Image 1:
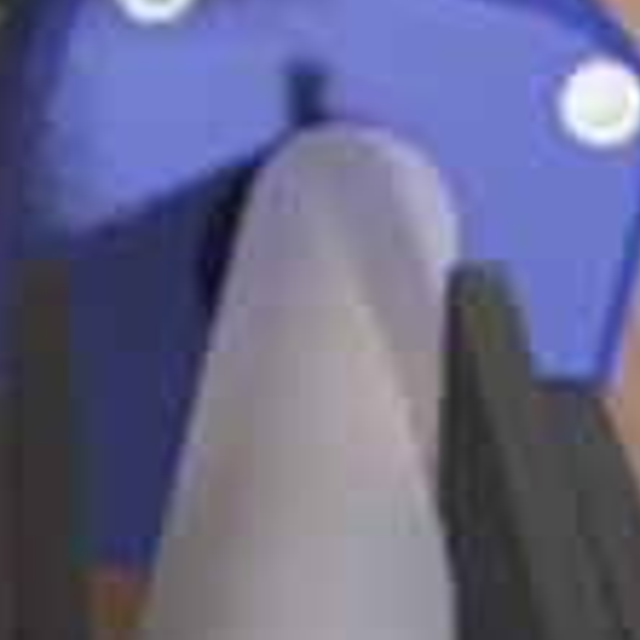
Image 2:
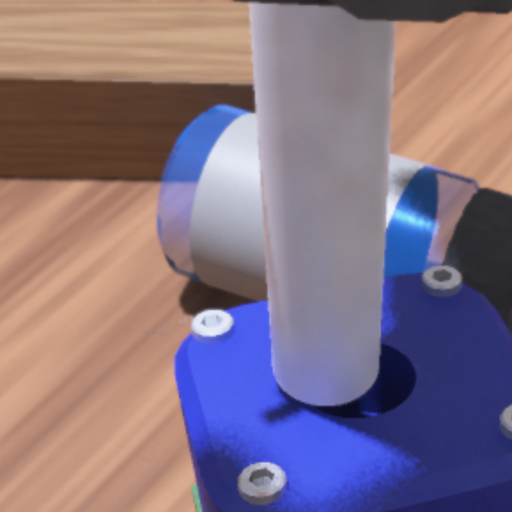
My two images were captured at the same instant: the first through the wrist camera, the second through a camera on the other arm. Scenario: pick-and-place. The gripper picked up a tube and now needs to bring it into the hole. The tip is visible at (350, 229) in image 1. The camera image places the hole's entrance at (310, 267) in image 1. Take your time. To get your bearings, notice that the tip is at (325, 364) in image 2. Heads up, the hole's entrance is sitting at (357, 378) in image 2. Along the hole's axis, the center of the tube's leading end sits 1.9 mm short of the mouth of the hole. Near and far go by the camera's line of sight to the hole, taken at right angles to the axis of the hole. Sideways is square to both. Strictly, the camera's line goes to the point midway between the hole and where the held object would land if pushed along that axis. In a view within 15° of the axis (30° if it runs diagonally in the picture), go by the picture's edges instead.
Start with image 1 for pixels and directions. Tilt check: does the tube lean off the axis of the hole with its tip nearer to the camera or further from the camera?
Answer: Further

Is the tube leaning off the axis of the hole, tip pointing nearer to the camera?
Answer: No

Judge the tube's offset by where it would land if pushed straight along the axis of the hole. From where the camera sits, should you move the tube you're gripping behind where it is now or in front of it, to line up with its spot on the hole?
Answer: Behind

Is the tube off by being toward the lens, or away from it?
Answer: Toward the lens, 1.8 mm.

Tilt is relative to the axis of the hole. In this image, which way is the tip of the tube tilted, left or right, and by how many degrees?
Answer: Right, 8.3 degrees

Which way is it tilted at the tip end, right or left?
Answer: right
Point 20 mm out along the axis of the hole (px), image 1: (359, 396)
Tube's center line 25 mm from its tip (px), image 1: (332, 372)
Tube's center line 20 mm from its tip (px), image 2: (325, 230)
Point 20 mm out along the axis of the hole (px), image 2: (348, 227)
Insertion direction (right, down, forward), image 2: [-0.01, 0.73, 0.69]
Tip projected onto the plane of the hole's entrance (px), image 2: (326, 377)
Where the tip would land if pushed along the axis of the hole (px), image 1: (346, 218)

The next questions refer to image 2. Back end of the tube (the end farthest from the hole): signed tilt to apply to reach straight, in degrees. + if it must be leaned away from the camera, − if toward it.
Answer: 9.5°

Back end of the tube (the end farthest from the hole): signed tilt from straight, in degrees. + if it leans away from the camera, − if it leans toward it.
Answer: -9.5°

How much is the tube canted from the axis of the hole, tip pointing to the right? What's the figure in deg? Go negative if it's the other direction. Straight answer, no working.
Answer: -2.9

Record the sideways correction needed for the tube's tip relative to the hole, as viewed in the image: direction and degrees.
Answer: Right, 2.9°
